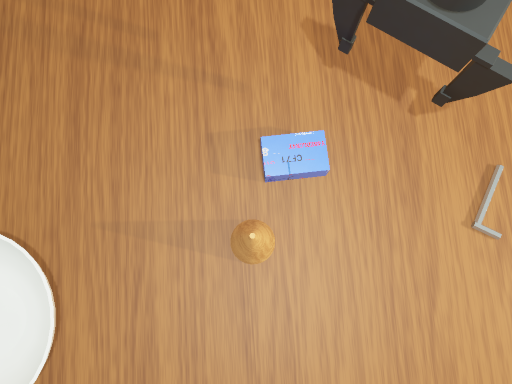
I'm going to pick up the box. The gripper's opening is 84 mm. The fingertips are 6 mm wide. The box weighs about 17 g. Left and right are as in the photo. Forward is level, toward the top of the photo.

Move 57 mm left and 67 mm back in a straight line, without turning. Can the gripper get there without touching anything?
Yes.
